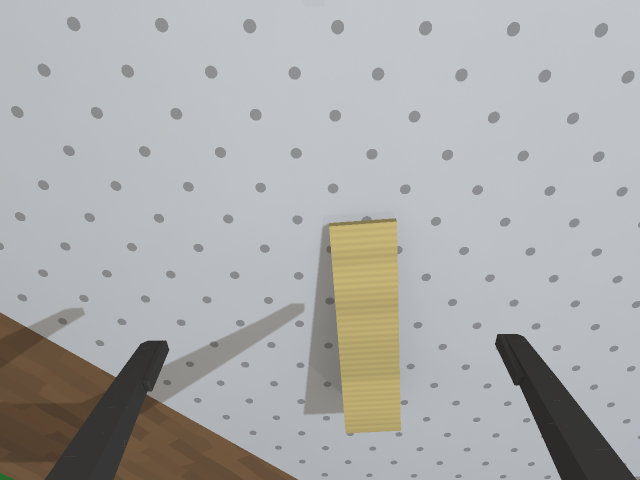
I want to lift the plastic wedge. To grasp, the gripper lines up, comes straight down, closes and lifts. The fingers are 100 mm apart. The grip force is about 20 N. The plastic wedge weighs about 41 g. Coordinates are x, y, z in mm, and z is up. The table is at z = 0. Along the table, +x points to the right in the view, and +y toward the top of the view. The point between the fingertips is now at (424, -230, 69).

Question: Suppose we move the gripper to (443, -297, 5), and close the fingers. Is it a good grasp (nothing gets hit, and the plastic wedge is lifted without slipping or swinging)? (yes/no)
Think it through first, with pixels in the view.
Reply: Open fingertips: (266, 348) and (460, 345)
Their height above the table: 5 mm
Way in: clear.
The fingers overlap it by 11 mm from their tips.
Width at the pads: 29 mm
Once gripped, the pads press on it head-on.
Weight: about 41 g
Center of mass: (368, 352), 1 mm horizontally from the middle of where it's gripped
The pads can hold that.
Answer: yes

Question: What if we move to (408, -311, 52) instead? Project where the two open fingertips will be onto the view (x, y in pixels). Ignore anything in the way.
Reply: (176, 449) and (404, 446)
